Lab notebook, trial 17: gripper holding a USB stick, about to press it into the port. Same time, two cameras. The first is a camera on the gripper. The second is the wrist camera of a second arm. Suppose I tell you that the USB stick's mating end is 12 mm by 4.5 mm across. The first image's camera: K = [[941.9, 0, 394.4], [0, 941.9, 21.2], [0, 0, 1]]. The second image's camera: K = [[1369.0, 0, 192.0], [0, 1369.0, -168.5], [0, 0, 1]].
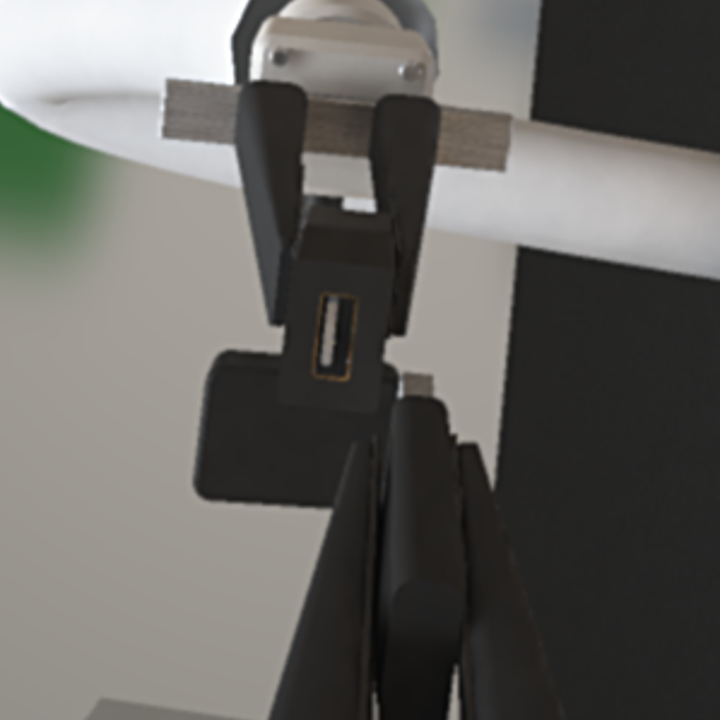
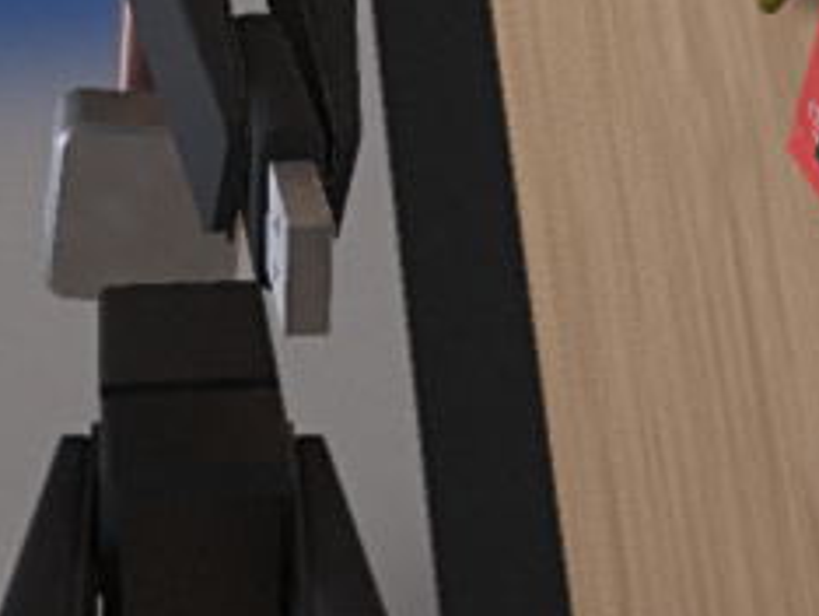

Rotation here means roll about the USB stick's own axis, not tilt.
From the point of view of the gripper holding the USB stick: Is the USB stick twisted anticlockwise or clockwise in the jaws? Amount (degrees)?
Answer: Clockwise, 7°
